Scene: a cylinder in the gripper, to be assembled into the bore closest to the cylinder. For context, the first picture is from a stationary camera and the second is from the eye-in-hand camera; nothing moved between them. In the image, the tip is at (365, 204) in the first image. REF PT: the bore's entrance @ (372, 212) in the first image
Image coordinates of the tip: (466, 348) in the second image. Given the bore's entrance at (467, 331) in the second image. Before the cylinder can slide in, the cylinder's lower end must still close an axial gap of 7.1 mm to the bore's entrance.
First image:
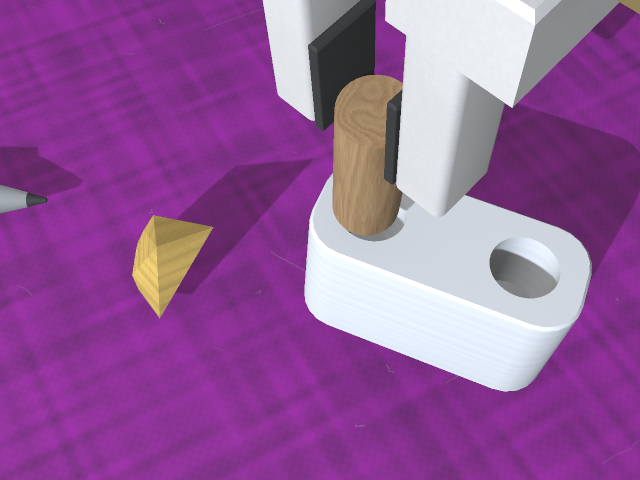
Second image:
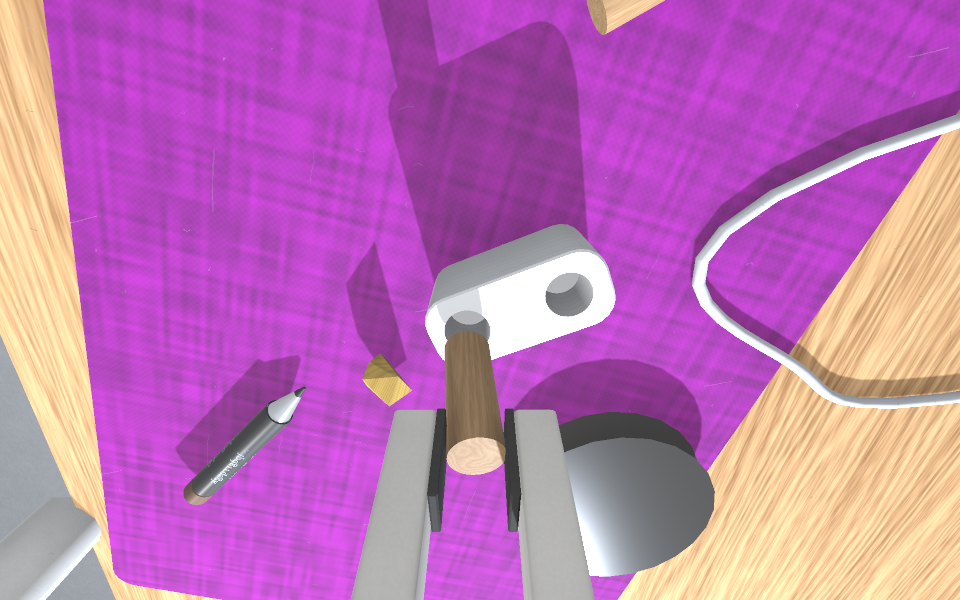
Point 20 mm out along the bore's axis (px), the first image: (381, 165)
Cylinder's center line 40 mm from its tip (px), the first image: (374, 125)
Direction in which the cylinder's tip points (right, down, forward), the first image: [0.02, 0.37, 0.93]
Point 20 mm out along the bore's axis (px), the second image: (465, 359)
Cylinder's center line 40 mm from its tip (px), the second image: (475, 439)
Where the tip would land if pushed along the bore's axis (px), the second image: (467, 339)
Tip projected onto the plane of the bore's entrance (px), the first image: (363, 220)
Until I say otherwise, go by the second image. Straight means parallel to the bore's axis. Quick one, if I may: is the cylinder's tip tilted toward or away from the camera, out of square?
Toward
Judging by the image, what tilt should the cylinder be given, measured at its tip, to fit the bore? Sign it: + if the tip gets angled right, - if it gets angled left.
6°
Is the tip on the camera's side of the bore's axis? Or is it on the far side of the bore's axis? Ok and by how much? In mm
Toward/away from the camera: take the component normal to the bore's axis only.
Far side, 3.6 mm
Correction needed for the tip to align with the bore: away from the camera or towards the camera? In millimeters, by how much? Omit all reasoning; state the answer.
Towards, 3.6 mm
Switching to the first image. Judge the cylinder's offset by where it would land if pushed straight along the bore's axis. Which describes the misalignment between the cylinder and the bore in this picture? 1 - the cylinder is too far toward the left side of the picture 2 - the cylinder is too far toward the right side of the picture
1
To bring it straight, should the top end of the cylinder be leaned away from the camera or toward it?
Lean it 11 degrees away from the camera.
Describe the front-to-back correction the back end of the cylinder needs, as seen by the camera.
Leaning away from the camera
